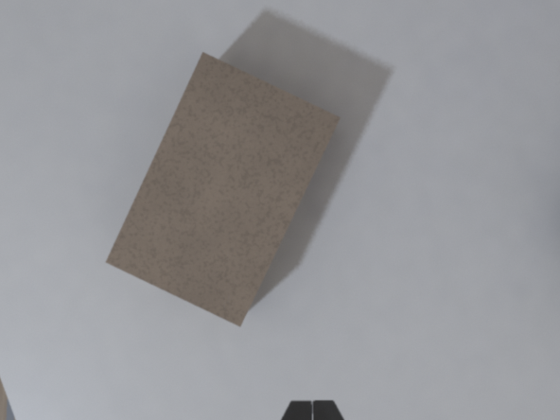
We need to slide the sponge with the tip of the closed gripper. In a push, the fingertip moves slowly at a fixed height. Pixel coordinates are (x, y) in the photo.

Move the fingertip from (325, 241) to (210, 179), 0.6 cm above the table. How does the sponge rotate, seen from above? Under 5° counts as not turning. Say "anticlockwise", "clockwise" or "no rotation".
no rotation
